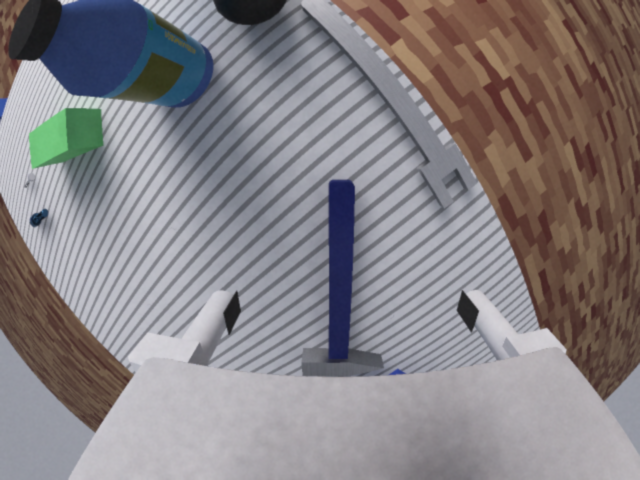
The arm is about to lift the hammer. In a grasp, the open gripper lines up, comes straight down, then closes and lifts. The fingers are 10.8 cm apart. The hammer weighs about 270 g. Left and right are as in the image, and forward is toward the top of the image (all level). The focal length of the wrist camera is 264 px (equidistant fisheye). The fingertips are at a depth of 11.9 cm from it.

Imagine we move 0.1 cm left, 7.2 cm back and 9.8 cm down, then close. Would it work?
Yes

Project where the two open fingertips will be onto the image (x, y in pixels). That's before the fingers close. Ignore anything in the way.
(280, 308) and (397, 309)

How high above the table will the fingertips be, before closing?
0.6 cm
